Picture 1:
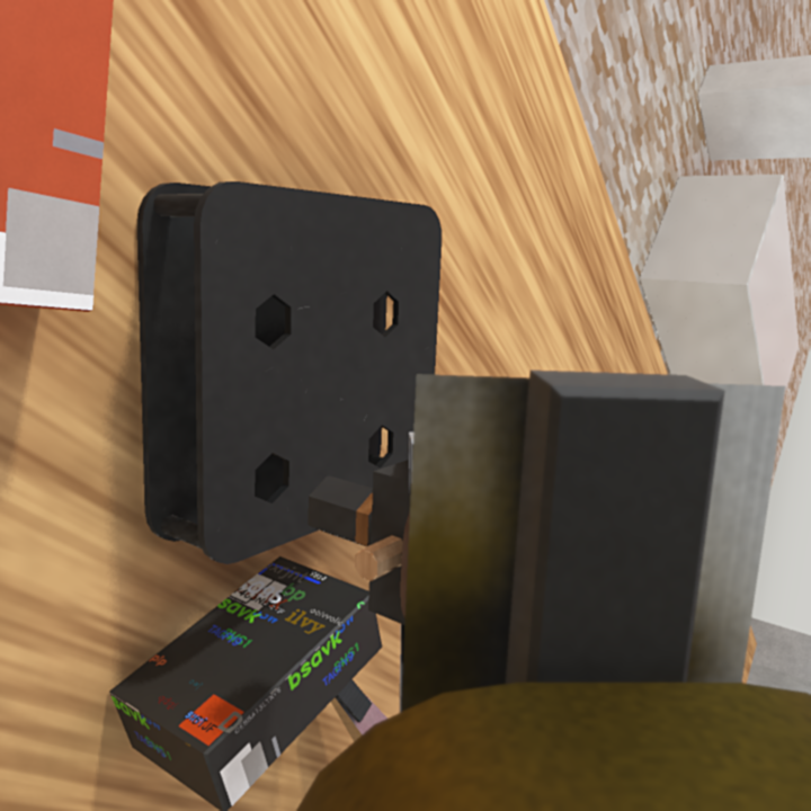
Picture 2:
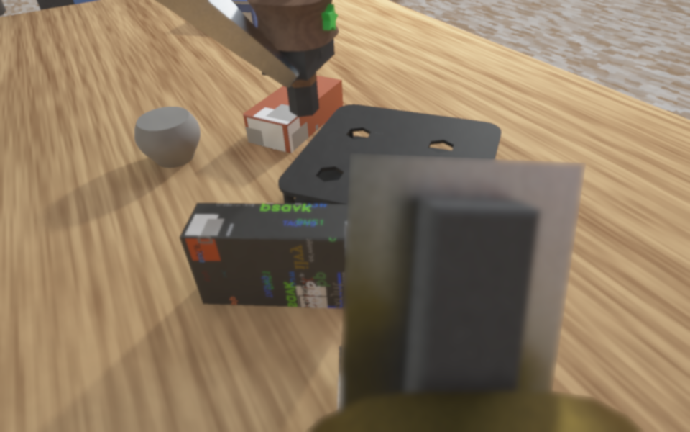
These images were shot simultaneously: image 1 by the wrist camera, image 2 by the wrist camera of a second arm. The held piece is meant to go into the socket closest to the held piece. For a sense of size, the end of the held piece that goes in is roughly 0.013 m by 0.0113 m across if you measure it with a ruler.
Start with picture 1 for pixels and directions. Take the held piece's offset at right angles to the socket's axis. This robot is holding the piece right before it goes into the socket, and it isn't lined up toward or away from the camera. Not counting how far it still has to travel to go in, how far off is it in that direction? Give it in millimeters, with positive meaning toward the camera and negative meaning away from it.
+11.6 mm
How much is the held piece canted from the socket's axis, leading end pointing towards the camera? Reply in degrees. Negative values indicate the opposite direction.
0
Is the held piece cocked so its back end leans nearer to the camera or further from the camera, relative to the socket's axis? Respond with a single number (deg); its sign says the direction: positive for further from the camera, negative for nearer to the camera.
0
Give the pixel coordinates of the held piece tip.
(325, 504)
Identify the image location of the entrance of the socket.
(272, 478)
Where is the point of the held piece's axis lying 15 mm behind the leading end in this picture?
(380, 521)
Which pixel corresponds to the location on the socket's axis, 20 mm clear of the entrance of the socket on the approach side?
(331, 496)
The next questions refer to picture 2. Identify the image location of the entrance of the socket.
(329, 173)
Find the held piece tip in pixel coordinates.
(304, 110)
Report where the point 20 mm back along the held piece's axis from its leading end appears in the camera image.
(299, 65)
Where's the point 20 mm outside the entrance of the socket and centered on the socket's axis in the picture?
(327, 135)
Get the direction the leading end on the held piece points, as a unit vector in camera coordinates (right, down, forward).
[0.04, 0.77, 0.63]
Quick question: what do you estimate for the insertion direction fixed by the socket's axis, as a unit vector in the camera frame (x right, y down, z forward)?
[0.04, 0.77, 0.63]
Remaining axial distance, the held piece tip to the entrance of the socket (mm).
28.5 mm
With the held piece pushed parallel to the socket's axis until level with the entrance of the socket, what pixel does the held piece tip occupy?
(310, 166)
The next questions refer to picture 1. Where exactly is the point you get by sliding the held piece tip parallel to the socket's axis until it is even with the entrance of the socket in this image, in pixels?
(237, 475)
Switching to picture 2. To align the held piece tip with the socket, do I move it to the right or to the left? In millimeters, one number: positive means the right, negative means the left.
8.7
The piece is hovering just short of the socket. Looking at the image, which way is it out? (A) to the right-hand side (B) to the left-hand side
B
